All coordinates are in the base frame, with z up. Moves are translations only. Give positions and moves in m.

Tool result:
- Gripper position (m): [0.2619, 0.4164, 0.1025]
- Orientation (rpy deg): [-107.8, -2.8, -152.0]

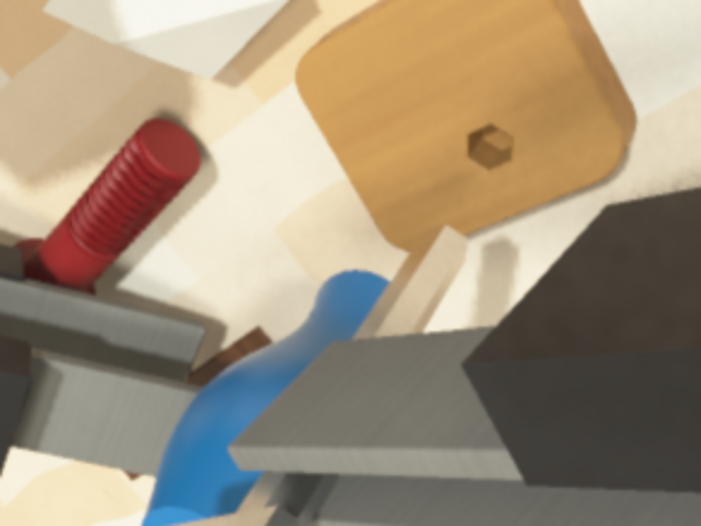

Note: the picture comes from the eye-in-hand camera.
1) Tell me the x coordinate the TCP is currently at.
0.2619
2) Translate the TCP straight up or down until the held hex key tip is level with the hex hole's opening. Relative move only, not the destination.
[0.0000, 0.0000, -0.0390]
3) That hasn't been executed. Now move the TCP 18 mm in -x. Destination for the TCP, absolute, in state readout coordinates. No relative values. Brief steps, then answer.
Now at [0.2619, 0.4164, 0.1025]
Move by [-0.0180, 0.0000, 0.0000]
x: 0.2619 - 0.0180 = 0.2439
y: 0.4164 + 0.0000 = 0.4164
z: 0.1025 + 0.0000 = 0.1025
Answer: [0.2439, 0.4164, 0.1025]
